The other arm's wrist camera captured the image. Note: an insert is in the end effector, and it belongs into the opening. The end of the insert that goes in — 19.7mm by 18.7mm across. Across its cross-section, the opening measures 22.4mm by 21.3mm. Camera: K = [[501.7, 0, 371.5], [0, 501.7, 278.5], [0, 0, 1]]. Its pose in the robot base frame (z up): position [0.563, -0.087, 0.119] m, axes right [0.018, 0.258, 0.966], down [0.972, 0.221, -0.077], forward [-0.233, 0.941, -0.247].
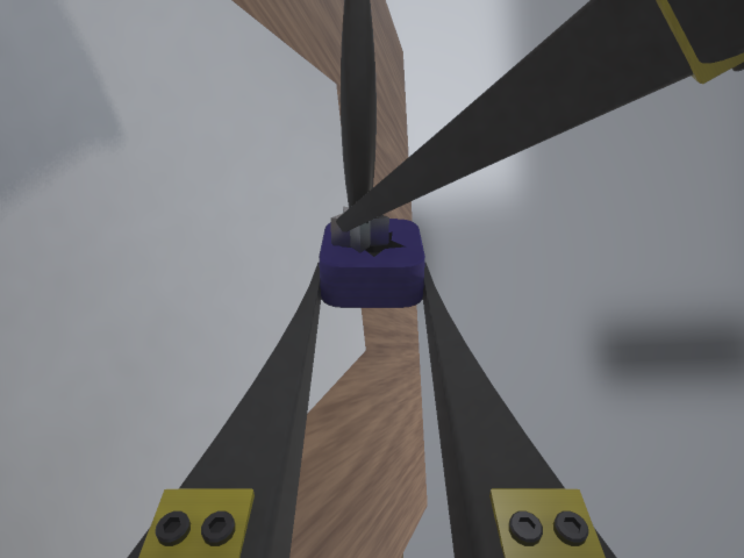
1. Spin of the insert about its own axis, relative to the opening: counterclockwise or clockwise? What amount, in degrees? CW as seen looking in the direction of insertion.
Counterclockwise, 1°
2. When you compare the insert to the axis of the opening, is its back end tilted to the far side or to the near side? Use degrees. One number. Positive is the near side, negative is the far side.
-1
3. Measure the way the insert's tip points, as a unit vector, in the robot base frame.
[0.75, 0.63, -0.18]
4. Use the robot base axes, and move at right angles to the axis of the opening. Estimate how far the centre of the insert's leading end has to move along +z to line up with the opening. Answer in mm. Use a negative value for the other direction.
4.7
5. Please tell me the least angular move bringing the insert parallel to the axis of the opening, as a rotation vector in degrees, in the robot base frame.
[0, 0, 1]
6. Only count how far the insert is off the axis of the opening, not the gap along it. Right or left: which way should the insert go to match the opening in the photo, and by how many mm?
Right, 4.8 mm
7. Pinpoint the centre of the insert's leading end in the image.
[360, 241]
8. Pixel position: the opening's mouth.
[374, 242]
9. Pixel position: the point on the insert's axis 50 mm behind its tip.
[358, 90]
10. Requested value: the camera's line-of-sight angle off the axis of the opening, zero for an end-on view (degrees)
66°
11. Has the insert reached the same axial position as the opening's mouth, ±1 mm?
Yes
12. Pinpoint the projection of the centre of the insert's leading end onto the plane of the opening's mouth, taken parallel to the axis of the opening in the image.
[360, 242]
